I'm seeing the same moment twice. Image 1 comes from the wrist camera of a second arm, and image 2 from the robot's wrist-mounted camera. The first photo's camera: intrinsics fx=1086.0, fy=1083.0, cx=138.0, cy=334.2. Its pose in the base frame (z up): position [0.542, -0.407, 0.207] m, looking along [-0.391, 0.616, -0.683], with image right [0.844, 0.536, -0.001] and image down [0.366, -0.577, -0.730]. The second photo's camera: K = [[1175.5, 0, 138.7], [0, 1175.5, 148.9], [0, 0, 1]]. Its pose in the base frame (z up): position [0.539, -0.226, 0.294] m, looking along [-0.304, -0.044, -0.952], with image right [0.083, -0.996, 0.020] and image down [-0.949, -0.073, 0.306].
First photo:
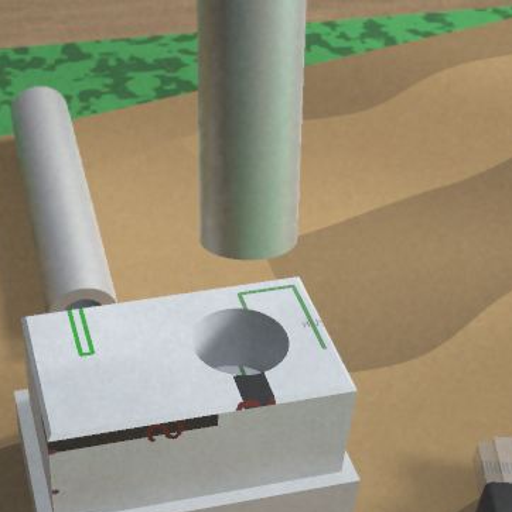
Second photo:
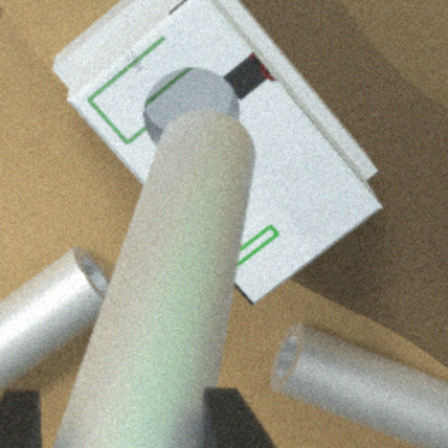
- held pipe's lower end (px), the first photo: [248, 238]
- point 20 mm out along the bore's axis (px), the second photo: [197, 141]
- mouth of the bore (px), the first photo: [240, 340]
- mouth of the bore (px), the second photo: [191, 114]
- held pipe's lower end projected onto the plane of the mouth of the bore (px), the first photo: [239, 344]
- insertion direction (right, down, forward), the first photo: [0.00, 0.73, 0.68]
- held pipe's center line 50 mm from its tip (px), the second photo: [171, 289]
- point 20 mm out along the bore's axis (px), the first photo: [246, 270]
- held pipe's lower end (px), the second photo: [206, 154]
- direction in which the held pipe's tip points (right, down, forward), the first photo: [0.04, 0.87, 0.50]

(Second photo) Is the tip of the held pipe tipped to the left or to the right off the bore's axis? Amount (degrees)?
right, 12.1 deg

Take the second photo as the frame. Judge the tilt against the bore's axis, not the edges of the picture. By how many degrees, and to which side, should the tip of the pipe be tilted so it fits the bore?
12.1° to the left
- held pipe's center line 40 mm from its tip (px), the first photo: [250, 40]

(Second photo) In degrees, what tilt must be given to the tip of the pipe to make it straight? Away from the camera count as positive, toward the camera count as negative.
+5.5°
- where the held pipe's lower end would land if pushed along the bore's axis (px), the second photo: [196, 113]
